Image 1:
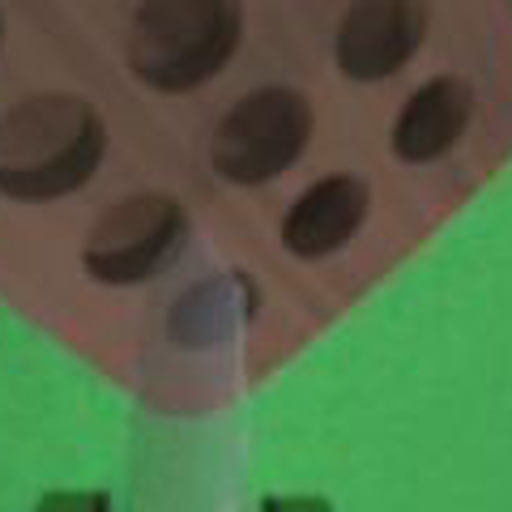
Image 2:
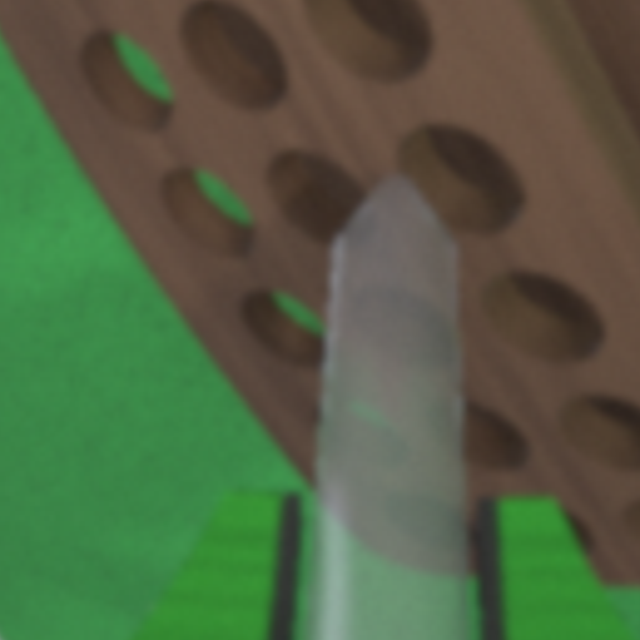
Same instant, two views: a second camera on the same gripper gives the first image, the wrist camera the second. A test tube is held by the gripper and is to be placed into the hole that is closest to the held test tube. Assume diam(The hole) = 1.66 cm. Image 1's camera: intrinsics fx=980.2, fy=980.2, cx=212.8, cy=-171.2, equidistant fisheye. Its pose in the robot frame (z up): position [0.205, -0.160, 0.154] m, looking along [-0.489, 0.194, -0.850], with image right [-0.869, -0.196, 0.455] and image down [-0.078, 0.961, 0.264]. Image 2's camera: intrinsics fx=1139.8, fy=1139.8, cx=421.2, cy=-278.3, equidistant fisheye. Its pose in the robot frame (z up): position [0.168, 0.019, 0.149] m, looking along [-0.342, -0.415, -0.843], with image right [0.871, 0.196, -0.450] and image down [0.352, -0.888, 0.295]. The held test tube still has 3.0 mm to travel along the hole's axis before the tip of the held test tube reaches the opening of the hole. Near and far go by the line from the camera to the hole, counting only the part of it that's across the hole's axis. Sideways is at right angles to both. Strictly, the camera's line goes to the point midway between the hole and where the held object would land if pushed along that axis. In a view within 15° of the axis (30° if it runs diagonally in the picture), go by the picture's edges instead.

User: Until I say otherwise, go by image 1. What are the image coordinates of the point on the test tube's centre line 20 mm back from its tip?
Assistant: (189, 341)
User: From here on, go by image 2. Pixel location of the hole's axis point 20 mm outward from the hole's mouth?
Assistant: (376, 292)
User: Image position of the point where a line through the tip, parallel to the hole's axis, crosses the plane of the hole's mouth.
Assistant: (408, 169)
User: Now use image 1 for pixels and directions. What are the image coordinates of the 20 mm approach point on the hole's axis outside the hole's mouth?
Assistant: (204, 333)
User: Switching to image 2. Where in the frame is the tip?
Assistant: (396, 184)
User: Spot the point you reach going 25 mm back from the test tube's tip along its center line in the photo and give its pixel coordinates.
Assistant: (392, 344)
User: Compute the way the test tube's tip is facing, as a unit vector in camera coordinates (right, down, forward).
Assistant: [0.00, -0.31, 0.95]
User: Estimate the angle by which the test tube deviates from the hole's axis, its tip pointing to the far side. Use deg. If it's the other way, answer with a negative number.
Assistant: 13.5
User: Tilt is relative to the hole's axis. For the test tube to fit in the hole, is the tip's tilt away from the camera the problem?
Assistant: Yes
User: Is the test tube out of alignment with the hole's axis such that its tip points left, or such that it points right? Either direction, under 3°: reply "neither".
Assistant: left
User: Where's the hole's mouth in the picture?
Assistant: (459, 181)
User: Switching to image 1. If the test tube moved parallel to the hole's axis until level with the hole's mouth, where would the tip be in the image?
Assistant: (182, 222)
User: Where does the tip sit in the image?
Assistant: (191, 235)
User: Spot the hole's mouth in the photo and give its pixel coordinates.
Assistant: (138, 240)
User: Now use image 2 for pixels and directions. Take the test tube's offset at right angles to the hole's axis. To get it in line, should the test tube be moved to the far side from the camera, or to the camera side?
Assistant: To the camera side, 3.6 mm.
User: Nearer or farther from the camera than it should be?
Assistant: farther
